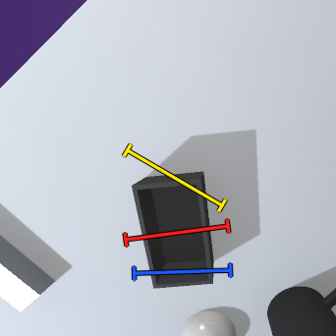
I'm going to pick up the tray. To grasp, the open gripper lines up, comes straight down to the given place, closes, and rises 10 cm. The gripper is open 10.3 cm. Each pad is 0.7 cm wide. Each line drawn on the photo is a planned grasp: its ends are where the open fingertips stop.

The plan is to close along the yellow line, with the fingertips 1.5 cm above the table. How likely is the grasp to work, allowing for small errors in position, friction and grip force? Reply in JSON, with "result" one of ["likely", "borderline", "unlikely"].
{"result": "unlikely"}
